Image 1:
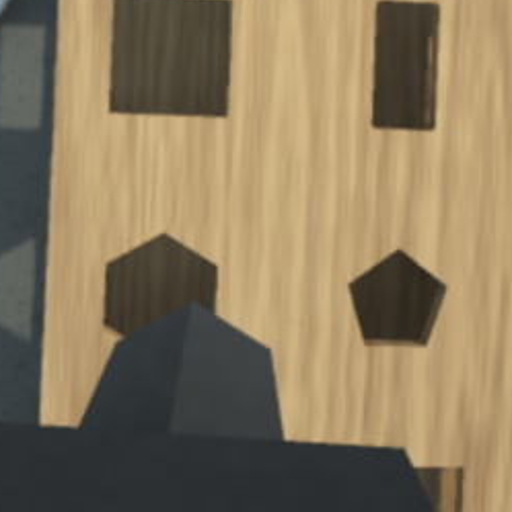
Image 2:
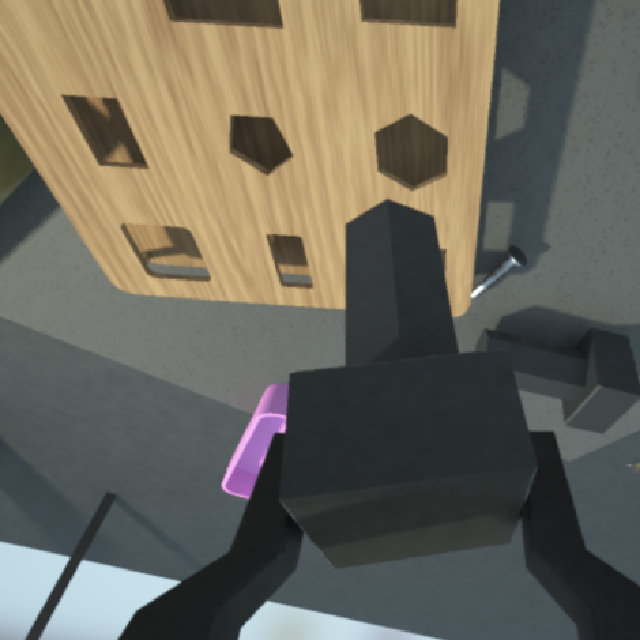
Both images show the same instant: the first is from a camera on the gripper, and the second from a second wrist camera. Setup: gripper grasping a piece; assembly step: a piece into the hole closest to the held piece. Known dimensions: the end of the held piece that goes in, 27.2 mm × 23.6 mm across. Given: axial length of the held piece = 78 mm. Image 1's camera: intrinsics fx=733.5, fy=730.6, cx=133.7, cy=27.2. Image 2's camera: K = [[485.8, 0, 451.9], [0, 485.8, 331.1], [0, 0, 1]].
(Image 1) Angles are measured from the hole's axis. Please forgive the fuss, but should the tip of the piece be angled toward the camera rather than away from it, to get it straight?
Yes

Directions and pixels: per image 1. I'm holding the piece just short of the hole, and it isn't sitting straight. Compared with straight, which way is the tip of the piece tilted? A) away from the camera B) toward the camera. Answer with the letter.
A

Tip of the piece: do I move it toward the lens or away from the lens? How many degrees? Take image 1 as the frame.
Toward the lens, 7°

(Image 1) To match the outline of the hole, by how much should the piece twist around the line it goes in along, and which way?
Clockwise, 3°.

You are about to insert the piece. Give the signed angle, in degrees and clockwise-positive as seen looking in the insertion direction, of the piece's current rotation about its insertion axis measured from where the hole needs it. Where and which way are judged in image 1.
-3°

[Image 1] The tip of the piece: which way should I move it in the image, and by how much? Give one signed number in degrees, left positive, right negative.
10°

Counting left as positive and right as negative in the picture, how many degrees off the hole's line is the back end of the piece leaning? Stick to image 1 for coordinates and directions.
10°

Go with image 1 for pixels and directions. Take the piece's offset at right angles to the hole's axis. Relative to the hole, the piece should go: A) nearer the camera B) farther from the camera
B

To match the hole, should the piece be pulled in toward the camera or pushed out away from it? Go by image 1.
Pushed out

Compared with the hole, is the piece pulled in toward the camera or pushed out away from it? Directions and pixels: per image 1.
Pulled in
